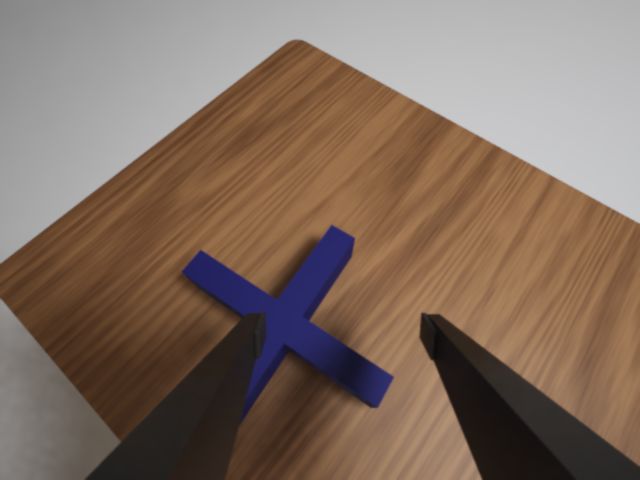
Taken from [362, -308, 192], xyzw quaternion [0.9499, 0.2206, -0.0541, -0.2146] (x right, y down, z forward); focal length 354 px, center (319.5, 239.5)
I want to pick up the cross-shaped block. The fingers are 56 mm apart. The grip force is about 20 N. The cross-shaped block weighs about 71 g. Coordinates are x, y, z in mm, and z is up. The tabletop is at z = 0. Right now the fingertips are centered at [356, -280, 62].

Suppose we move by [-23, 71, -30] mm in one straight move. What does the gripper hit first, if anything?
Nothing

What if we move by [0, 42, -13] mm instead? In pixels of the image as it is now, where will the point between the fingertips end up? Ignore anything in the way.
[381, 244]

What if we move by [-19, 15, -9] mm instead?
[314, 277]

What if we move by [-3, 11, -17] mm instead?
[344, 305]

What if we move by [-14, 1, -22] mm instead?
[312, 318]

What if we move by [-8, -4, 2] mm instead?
[319, 324]

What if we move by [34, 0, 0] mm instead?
[433, 368]

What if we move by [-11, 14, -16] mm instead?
[330, 291]
